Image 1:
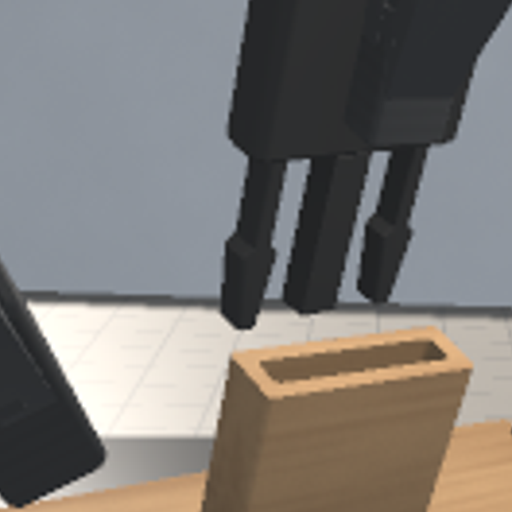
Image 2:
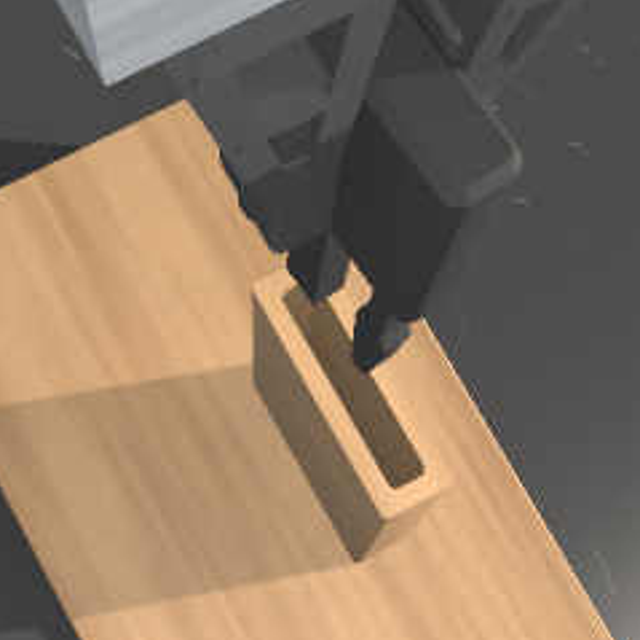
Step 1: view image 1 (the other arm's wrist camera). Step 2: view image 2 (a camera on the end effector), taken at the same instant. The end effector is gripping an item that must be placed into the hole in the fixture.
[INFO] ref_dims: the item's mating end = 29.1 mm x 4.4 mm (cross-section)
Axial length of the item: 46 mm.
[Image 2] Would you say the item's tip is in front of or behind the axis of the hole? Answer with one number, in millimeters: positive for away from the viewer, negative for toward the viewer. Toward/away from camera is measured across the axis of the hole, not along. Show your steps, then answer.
Image 2: tip at (314, 279), hole at (352, 382)
Image 1: tip at (307, 307), hole at (356, 360)
Let g be the gap along the axis, d the offset away from image 2's camera, and s the offset to the right in image 2
s ≈ -7.1 mm
In image 2 it looks 10.4 mm out along the axis: 0.34 g + 0.94 d + 0.08 s = 10.4
In image 1 it looks 4.7 mm out along the axis: 0.86 g - 0.01 d + 0.51 s = 4.7
Solving: g = 9.8 mm, d = 8.1 mm
Answer: +8.1
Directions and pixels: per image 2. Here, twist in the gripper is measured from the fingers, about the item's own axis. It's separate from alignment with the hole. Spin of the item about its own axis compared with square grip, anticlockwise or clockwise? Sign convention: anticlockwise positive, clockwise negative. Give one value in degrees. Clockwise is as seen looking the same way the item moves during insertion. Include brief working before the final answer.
Across its tip, its midline runs from (251, 194) to (378, 366)
Square in the fingers, that would run from (262, 188) to (367, 372)
So it's rolled about 7° anticlockwise
Answer: +7
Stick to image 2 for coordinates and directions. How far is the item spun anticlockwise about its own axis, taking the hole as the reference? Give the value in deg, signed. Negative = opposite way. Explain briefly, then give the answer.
Across its tip, its midline runs from (251, 194) to (378, 366)
Matched to the hole, that would run from (262, 188) to (367, 372)
So it's rolled about 7° anticlockwise
Answer: +7
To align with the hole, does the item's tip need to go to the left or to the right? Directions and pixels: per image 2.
right
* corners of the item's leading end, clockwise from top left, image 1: (218, 313), (369, 285), (390, 302), (238, 331)
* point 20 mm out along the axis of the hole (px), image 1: (390, 230)
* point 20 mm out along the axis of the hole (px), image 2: (369, 321)
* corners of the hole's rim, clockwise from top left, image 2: (278, 293), (313, 275), (428, 472), (392, 492)
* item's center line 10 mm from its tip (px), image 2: (321, 240)
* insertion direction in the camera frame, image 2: [-0.03, 0.14, 0.99]
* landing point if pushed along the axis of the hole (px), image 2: (310, 311)
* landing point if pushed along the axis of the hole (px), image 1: (292, 370)
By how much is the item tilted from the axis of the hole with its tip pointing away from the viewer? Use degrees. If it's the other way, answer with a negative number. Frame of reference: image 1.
-1
